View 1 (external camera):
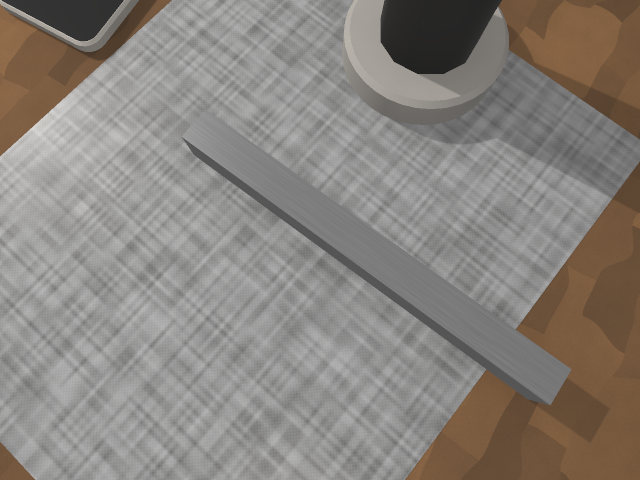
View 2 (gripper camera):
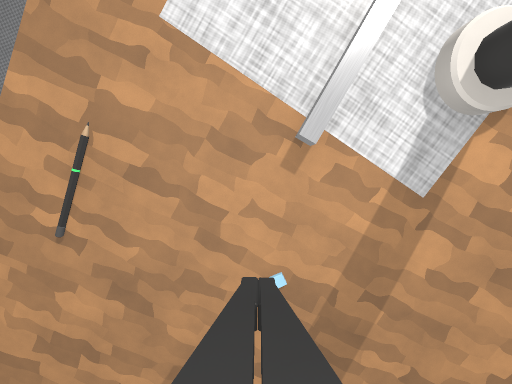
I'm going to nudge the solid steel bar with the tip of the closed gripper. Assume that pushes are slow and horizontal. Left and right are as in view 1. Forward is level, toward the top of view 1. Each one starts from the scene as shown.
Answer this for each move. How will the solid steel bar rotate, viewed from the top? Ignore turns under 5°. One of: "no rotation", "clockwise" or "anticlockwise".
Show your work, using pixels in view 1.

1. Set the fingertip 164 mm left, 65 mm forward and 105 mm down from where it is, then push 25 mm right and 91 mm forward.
Center of mass: (361, 250)
Path: (385, 370) to (427, 190)
Looking along the push, its line passes 26 mm right of the center of mass.
Pushing on the right turns it counterclockwise.
Answer: anticlockwise

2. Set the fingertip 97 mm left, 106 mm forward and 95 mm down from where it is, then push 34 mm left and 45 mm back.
Center of mass: (361, 250)
Path: (525, 282) to (461, 381)
Looking along the push, its line passes 72 mm left of the center of mass.
Pushing on the left turns it clockwise.
Answer: clockwise

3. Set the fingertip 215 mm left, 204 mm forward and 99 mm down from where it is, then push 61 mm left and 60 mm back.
Center of mass: (361, 250)
Path: (284, 102) to (161, 209)
Looking along the push, its line passes 86 mm right of the center of mass.
Pushing on the right turns it counterclockwise.
Answer: anticlockwise

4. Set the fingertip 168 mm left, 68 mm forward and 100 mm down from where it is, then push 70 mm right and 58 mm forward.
Center of mass: (361, 250)
Path: (377, 365) to (514, 245)
Looking along the push, its line passes 46 mm right of the center of mass.
Pushing on the right turns it counterclockwise.
Answer: anticlockwise

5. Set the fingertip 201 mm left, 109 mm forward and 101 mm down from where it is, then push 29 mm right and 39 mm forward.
Center of mass: (361, 250)
Path: (307, 278) to (365, 203)
Looking along the push, its line passes 13 mm left of the center of mass.
Pushing on the left turns it clockwise.
Answer: clockwise

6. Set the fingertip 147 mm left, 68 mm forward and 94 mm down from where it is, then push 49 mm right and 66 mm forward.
Center of mass: (361, 250)
Path: (426, 365) to (519, 226)
Looking along the push, its line passes 55 mm right of the center of mass.
Pushing on the right turns it counterclockwise.
Answer: anticlockwise
